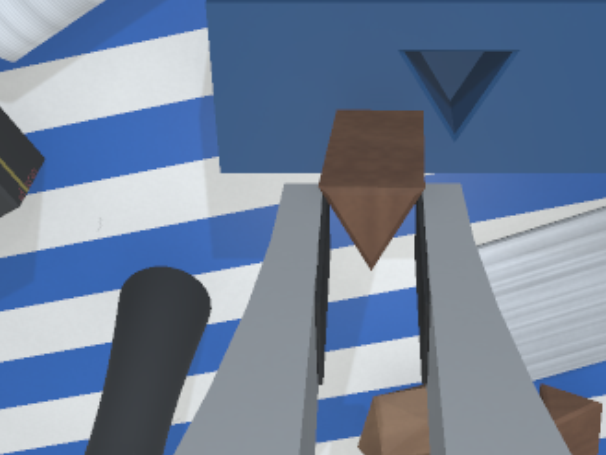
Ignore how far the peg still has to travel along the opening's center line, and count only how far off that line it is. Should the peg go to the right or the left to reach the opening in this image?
The right

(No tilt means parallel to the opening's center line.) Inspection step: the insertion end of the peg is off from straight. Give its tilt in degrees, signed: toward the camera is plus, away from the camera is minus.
-10°

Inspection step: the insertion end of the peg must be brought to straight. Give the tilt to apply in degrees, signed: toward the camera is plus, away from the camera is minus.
10°

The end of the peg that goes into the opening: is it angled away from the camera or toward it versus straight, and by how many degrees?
Away from the camera, 10°

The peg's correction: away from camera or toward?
Toward the camera.

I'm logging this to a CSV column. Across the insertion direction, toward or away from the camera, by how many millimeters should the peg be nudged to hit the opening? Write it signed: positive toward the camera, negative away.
6

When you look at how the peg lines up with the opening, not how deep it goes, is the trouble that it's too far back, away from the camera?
Yes
